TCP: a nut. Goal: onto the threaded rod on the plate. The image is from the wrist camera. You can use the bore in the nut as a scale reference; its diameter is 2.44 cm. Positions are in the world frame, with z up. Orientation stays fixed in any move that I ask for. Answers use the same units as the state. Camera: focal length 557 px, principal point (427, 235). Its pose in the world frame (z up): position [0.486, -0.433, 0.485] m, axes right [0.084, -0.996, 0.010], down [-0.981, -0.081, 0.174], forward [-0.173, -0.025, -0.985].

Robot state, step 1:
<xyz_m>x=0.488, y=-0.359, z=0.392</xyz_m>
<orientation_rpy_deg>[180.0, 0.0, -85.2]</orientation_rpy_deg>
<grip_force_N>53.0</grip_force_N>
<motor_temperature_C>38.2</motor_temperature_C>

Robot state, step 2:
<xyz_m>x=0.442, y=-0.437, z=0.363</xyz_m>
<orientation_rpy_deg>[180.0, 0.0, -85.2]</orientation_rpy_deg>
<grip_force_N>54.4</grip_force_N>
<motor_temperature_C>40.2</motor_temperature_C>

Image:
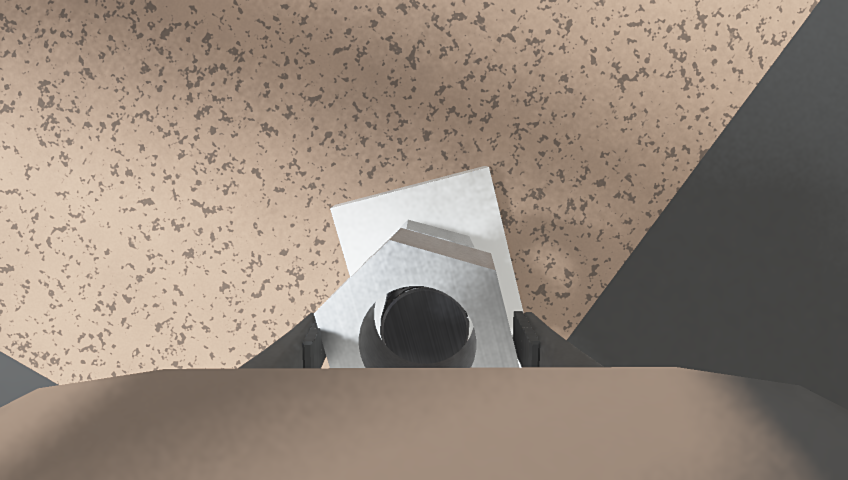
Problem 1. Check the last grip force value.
54.4 N
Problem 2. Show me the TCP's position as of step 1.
x=0.488, y=-0.359, z=0.392
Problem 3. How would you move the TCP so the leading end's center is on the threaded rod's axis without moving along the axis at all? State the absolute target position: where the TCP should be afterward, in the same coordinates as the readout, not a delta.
x=0.435, y=-0.438, z=0.363
